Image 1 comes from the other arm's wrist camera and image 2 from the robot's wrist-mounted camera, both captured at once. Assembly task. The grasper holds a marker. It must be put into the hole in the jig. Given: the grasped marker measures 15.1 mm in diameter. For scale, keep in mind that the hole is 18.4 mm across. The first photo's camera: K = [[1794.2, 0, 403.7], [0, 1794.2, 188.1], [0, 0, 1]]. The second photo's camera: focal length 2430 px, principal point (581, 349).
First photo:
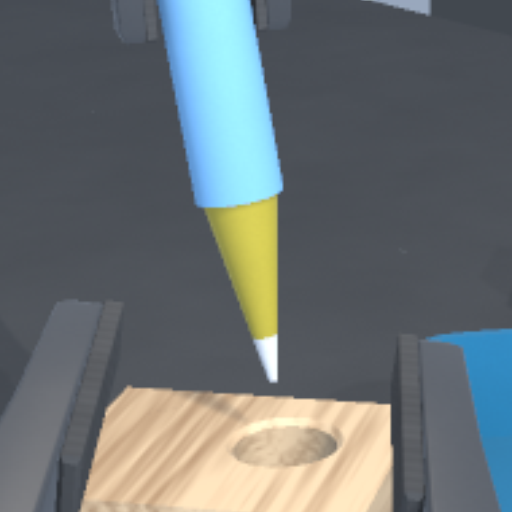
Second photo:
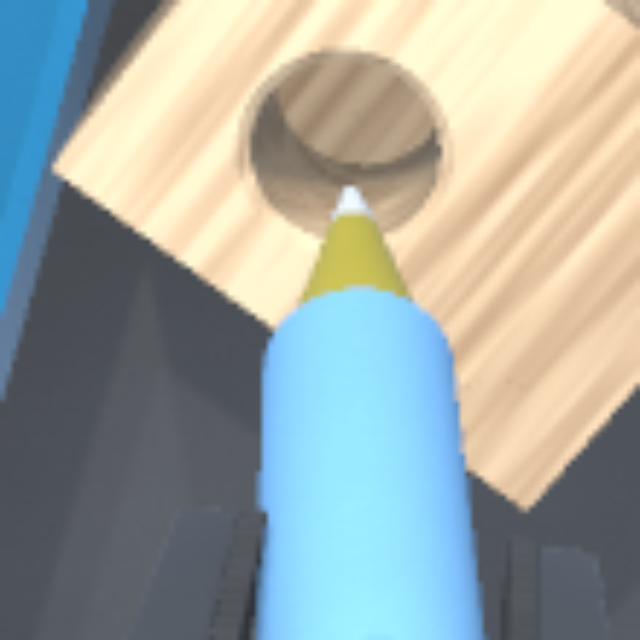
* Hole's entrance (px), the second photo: (344, 155)
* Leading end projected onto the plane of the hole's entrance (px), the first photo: (277, 443)
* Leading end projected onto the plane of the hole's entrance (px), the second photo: (359, 155)
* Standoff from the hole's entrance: 12.0 mm
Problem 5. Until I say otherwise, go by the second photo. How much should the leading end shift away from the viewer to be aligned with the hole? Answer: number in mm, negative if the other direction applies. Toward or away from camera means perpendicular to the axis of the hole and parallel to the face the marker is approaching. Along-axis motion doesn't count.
0.4
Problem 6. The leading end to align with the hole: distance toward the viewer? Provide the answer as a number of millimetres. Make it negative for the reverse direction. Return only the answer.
-0.4
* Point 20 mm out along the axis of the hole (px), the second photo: (329, 222)
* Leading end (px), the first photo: (273, 380)
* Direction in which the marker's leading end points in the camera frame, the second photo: [-0.10, -0.48, 0.87]
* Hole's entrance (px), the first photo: (284, 441)
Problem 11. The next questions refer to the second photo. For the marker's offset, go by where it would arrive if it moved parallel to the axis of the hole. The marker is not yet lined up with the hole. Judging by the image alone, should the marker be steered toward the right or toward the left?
Toward the left
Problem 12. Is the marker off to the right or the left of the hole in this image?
The right
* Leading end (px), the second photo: (351, 194)
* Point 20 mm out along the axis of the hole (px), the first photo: (278, 335)
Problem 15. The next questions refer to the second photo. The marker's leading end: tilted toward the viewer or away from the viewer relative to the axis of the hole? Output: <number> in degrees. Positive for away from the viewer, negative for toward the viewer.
-6
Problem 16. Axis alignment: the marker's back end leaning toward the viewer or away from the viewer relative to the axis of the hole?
Away
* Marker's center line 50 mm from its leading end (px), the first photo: (222, 100)
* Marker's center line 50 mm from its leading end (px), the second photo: (363, 483)
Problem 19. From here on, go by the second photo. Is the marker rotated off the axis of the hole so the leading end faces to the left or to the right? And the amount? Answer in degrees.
Left, 6 degrees
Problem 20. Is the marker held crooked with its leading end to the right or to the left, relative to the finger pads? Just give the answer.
Left
